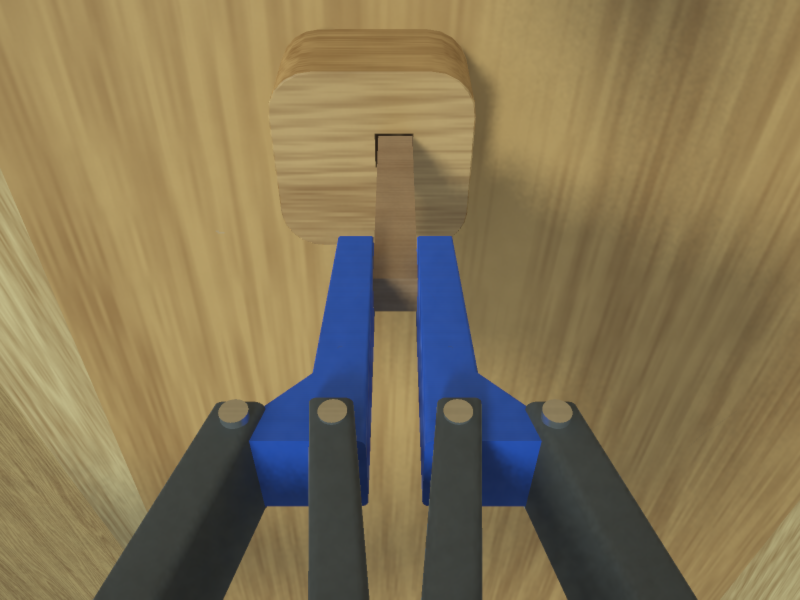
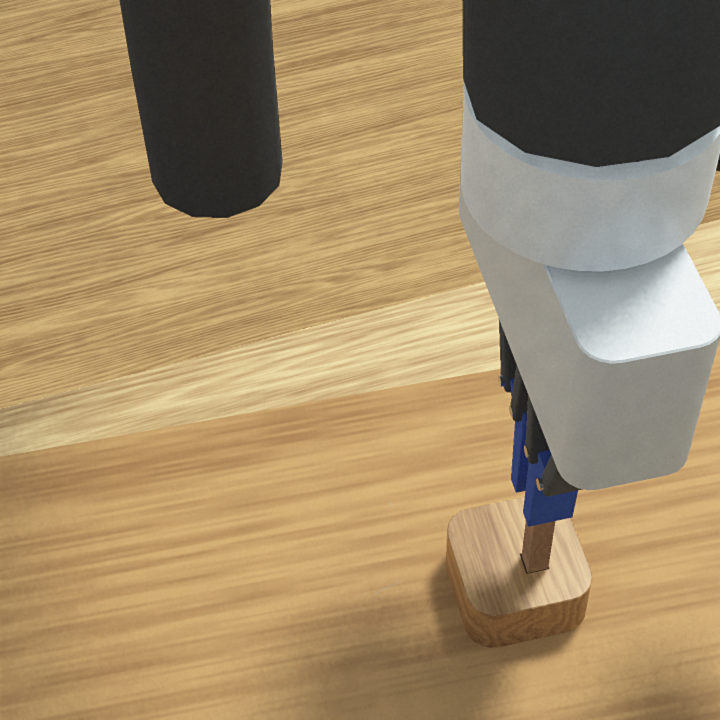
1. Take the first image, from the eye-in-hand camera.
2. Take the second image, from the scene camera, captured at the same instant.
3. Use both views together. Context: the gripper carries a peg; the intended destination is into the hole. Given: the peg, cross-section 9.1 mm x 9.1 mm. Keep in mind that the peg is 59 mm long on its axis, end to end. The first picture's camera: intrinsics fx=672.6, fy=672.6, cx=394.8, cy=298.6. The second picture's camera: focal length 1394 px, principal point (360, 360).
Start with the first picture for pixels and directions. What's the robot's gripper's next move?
It's lined up and straight, so guide it straight in.
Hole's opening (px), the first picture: (393, 150)
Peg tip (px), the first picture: (395, 150)
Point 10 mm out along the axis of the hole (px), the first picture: (394, 170)
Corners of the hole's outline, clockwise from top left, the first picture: (374, 133), (413, 133), (412, 167), (375, 167)
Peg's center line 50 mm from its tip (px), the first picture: (395, 268)
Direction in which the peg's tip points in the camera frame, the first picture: [0.00, -0.67, 0.74]
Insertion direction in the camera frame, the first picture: [0.00, -0.67, 0.74]
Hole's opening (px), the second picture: (534, 561)
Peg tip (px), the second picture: (534, 561)
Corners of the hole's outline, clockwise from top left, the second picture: (519, 553), (542, 548), (549, 569), (526, 574)
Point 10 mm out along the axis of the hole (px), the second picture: (536, 548)
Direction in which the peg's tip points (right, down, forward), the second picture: [0.03, 0.64, 0.77]
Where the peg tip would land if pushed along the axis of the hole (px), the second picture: (534, 562)
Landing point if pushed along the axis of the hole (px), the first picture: (395, 150)

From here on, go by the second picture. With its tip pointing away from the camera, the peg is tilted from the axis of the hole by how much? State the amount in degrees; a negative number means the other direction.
0

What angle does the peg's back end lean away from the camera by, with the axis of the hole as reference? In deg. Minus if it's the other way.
0
